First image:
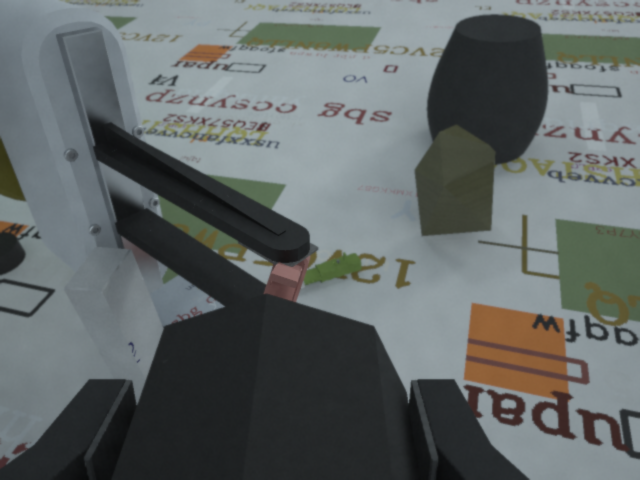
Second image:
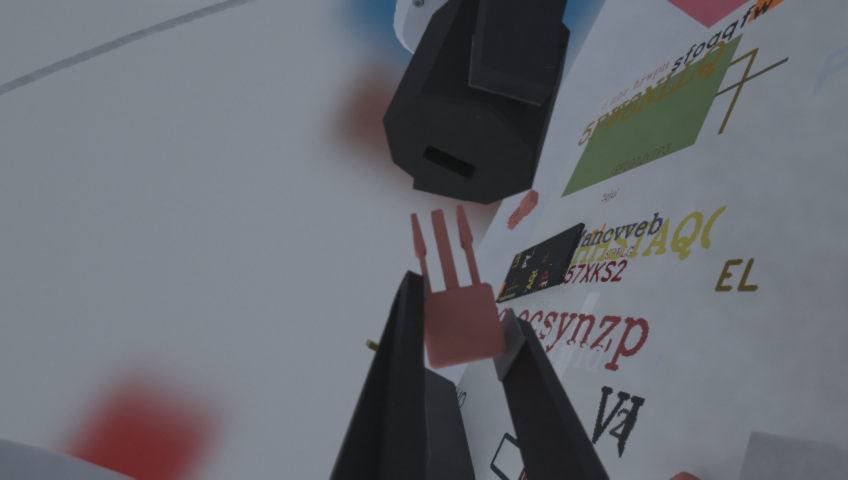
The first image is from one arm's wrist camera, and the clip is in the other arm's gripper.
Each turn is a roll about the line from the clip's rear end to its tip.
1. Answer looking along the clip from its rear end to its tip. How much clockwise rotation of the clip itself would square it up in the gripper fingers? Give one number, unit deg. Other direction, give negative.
18
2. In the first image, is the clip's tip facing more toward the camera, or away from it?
toward
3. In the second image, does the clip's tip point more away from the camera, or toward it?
away
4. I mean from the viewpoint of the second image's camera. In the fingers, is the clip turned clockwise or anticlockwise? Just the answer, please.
anticlockwise
